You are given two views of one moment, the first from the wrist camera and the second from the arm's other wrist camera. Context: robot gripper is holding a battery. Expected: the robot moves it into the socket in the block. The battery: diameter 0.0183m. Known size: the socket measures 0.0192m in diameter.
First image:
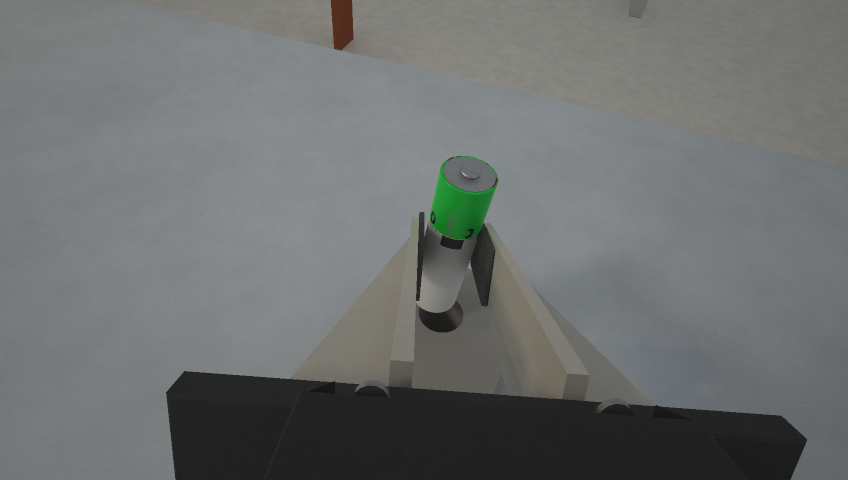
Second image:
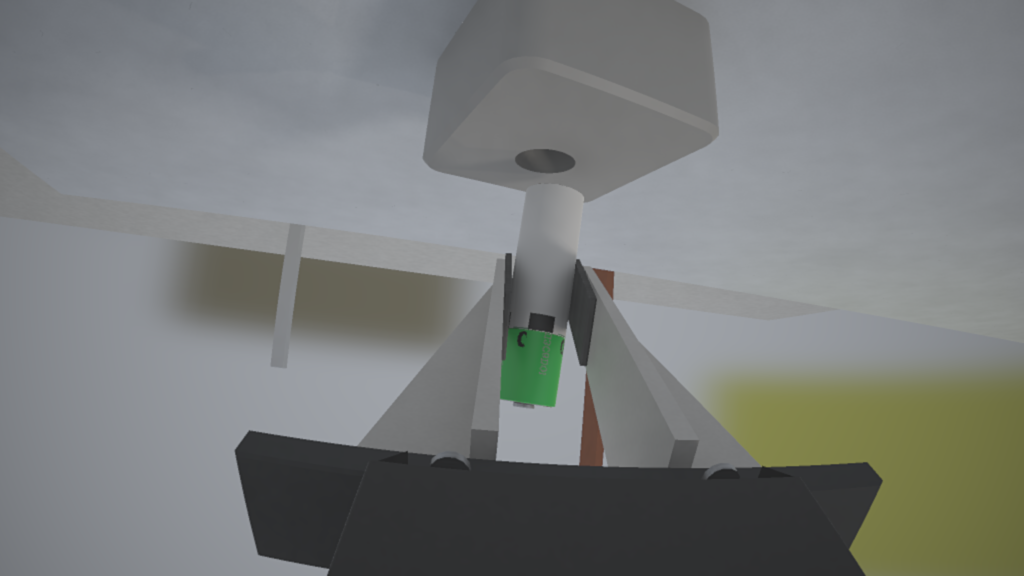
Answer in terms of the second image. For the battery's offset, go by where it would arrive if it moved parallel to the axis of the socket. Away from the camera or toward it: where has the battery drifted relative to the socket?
Away from it
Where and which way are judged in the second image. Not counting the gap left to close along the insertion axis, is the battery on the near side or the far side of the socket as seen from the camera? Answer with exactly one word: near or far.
far
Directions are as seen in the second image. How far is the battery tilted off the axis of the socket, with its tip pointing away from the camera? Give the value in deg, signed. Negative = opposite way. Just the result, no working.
1
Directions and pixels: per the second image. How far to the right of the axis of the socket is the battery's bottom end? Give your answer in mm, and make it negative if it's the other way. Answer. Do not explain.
3.7
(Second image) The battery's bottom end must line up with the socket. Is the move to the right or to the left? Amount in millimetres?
3.7 mm left
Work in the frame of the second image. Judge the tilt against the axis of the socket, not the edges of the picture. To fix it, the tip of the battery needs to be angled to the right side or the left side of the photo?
It needs to be angled to the left side.
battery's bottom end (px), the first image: [434, 294]
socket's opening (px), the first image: [441, 313]
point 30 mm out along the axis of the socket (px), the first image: [449, 268]
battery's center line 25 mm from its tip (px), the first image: [445, 255]
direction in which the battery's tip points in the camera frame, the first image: [-0.15, 0.66, 0.74]
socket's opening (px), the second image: [545, 161]
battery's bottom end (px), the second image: [555, 194]
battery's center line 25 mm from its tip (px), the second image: [544, 270]
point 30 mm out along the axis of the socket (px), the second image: [539, 253]
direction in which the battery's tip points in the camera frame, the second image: [0.15, -0.97, 0.20]
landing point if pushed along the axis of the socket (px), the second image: [556, 165]
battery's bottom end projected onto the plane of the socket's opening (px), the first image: [432, 308]
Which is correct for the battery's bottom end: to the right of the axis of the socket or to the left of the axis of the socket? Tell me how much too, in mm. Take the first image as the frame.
4.2 mm left
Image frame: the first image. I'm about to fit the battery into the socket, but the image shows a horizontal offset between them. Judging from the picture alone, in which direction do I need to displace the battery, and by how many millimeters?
Right, 4.2 mm.
